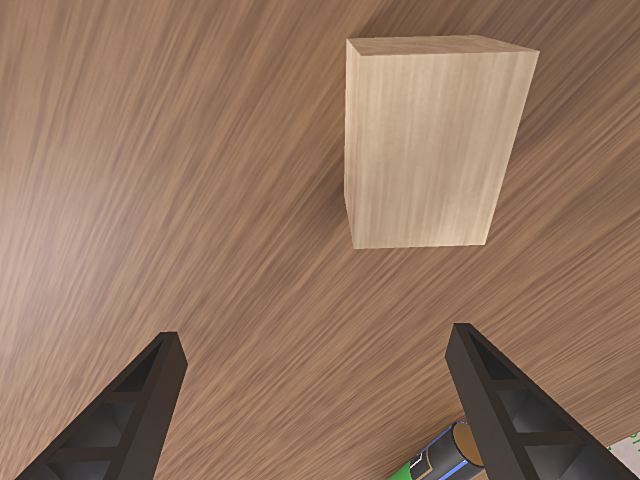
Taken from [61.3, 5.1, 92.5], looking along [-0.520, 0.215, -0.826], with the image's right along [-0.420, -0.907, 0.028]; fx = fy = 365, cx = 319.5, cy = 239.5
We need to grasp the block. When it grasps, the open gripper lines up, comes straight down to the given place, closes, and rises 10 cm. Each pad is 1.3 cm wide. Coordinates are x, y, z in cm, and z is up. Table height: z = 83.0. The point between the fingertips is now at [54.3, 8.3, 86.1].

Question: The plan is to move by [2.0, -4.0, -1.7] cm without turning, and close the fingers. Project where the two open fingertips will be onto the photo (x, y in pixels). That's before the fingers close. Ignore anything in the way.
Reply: [284, 198] and [562, 191]

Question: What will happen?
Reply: It's held firmly, and lifts cleanly.
